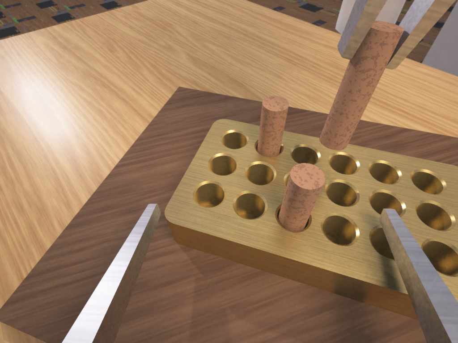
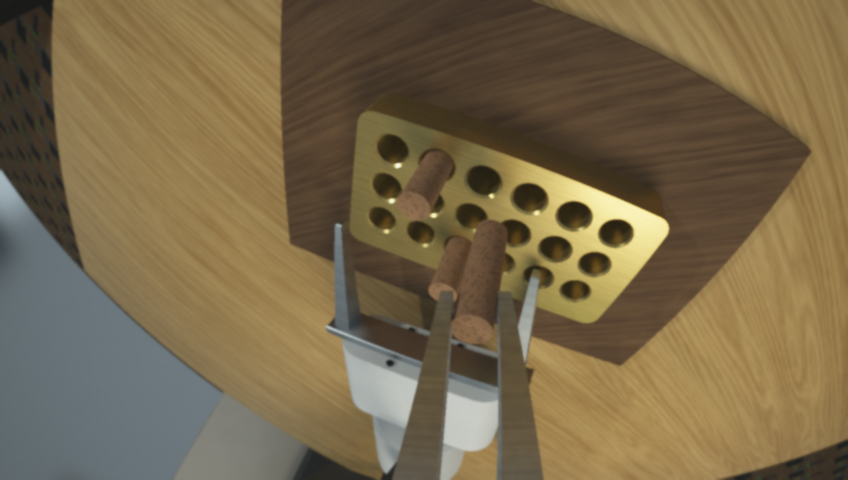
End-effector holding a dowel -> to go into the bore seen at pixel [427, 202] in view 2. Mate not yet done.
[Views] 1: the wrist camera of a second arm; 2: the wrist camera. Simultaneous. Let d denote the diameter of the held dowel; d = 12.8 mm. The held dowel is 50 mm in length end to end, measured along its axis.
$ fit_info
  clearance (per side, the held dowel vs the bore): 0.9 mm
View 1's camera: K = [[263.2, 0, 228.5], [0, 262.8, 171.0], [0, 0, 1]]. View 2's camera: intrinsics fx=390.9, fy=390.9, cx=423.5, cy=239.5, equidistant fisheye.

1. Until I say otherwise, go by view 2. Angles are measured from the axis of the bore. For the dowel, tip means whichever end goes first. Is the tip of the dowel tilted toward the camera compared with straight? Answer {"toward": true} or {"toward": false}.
{"toward": false}
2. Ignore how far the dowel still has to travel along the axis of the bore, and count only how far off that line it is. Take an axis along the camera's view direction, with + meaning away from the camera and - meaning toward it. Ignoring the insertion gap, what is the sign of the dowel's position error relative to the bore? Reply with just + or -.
-
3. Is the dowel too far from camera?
No
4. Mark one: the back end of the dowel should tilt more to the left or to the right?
left
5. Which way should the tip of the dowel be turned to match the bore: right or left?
Right
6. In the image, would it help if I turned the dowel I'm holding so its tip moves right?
Yes
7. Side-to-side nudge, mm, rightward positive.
-29.5 mm
